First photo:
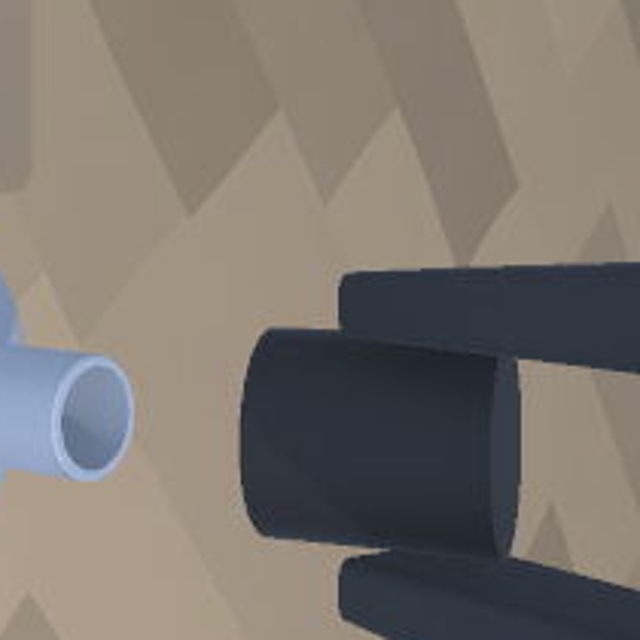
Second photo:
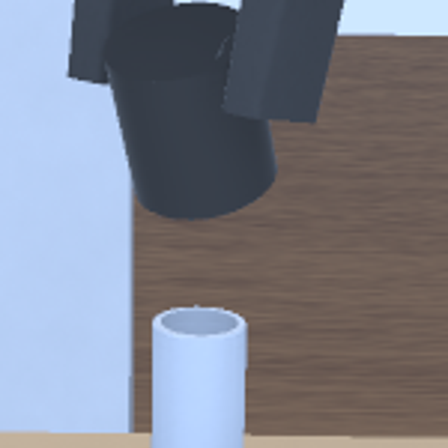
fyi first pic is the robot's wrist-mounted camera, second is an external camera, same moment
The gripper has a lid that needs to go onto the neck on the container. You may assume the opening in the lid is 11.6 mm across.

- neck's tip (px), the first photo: (95, 418)
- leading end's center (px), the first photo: (267, 431)
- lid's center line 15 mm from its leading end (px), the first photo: (477, 446)
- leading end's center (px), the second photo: (206, 180)
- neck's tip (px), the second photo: (199, 322)
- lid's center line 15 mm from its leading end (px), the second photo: (181, 57)
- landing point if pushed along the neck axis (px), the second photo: (204, 324)
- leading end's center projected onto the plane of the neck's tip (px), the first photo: (98, 407)

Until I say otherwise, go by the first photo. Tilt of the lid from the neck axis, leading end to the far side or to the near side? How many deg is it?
near side, 19°

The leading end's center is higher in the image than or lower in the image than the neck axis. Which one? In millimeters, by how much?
higher, 1 mm

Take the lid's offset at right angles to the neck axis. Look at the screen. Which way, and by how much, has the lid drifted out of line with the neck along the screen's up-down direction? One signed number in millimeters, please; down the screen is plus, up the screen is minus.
-1 mm

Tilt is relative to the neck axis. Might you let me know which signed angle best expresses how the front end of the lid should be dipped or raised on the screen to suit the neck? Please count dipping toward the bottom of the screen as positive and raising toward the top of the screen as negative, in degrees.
-4°

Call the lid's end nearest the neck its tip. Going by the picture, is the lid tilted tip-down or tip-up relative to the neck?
tip-down

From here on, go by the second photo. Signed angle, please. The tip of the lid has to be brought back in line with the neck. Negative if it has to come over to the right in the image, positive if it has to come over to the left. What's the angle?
11°

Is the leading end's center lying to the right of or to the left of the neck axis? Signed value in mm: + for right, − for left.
0

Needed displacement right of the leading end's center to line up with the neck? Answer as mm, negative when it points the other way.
0
